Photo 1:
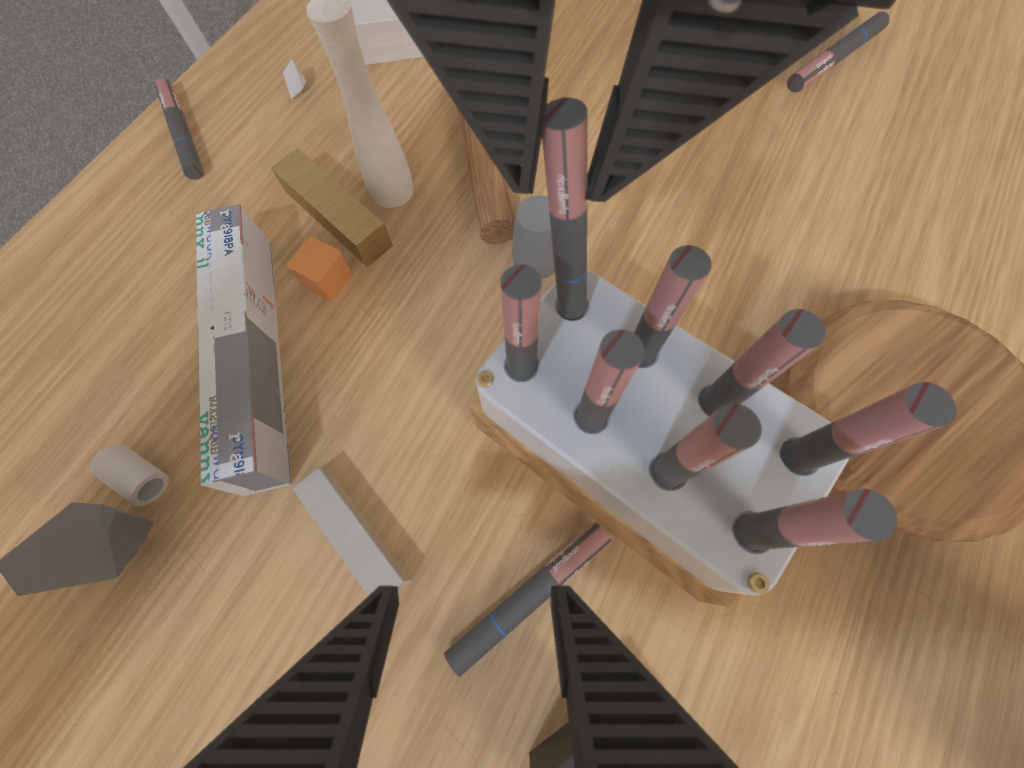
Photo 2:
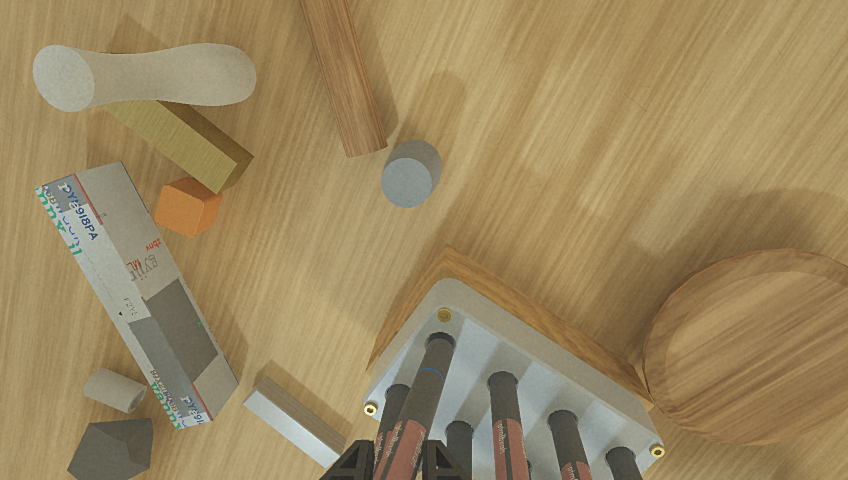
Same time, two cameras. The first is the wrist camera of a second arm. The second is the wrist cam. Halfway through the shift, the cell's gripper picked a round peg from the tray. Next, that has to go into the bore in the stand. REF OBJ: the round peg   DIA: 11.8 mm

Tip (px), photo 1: (572, 306)
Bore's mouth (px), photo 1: (571, 305)
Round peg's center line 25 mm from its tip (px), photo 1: (570, 269)
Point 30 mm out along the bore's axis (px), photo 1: (579, 264)
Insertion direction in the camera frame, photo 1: [0.04, 0.35, 0.94]
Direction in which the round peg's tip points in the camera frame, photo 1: [0.16, 0.40, 0.90]
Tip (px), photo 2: (440, 350)
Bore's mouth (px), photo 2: (440, 345)
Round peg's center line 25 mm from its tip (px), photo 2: (429, 381)
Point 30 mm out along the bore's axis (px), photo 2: (436, 386)
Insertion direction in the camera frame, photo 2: [0.09, -0.33, 0.94]
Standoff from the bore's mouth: 1.9 mm
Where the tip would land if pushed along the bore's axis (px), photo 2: (440, 348)
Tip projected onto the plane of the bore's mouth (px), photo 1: (572, 308)
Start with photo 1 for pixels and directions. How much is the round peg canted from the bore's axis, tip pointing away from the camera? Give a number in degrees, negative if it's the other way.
-2
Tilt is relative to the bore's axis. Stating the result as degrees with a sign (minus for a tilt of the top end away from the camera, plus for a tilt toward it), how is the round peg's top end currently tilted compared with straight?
-2°
